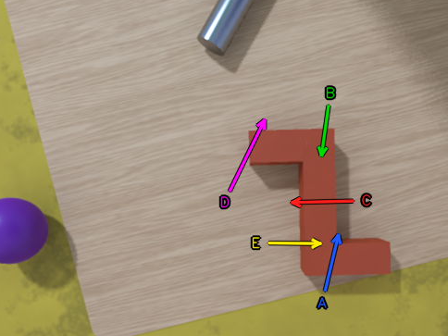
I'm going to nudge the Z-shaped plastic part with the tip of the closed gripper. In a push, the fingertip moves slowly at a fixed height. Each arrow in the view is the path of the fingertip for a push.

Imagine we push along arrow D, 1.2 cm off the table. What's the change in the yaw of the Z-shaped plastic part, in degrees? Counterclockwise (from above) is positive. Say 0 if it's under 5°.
-29
